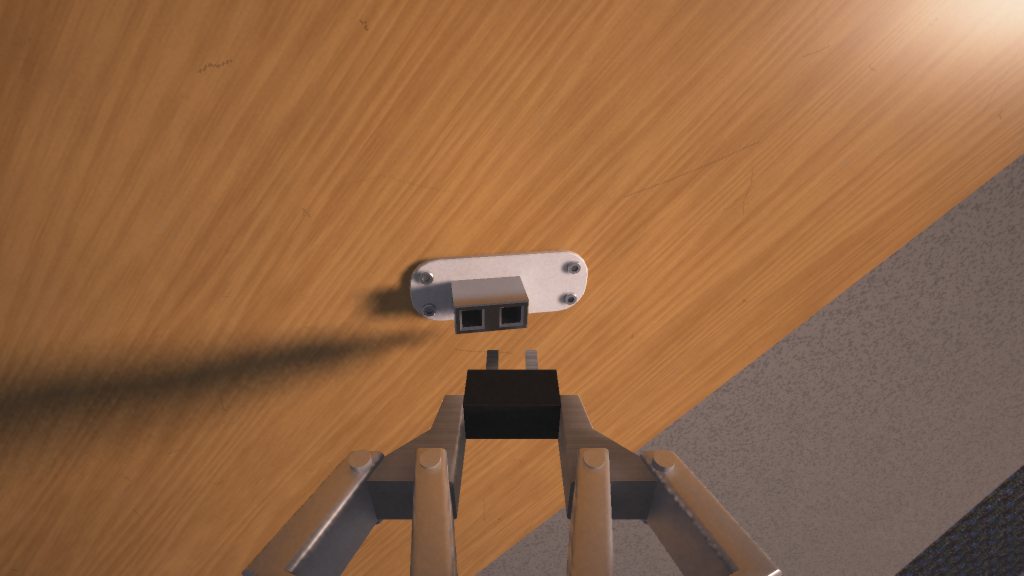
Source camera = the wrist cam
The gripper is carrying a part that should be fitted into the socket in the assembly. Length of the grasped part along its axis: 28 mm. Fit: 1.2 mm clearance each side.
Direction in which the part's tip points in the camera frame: [0.00, -0.52, 0.86]

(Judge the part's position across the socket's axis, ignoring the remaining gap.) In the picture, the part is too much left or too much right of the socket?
Too much right

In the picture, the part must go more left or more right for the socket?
More left
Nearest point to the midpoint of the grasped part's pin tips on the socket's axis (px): (492, 321)

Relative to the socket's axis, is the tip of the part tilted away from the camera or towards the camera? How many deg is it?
3° away

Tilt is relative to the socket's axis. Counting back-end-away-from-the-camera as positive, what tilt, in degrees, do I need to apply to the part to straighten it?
3 degrees
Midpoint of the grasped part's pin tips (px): (512, 354)
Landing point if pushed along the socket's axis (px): (511, 351)
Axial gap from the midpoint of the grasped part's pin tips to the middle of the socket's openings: 1.6 mm
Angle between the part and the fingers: 0°
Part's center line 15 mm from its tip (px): (512, 388)

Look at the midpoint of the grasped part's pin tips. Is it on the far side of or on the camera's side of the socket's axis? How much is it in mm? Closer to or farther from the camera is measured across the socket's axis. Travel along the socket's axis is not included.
14.7 mm to the far side

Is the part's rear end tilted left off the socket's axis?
Yes

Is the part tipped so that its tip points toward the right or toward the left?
Its tip points toward the right.
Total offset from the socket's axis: 15.0 mm
